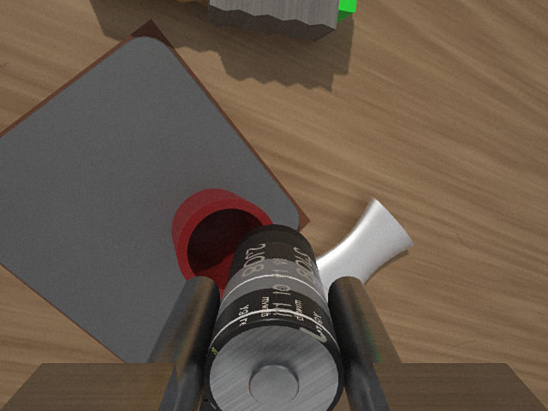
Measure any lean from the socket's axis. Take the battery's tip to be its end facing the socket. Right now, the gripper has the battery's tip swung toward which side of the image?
Right
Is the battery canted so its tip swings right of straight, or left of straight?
Right
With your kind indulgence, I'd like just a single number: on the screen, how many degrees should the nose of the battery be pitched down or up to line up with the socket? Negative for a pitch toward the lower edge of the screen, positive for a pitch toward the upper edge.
-7°
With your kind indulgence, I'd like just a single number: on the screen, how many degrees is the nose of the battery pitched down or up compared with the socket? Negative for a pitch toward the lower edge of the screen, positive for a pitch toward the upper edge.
+7°
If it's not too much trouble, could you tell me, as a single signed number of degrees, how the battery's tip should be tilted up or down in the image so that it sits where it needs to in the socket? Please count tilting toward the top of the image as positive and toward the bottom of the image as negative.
-7°
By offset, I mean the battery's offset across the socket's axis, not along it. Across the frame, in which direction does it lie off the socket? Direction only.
right
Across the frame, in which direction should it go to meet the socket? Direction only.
left
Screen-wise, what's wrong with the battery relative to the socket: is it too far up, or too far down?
It's too far down on the screen.
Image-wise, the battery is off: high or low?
Low
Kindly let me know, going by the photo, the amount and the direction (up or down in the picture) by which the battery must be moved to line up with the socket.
Up, 3.3 mm
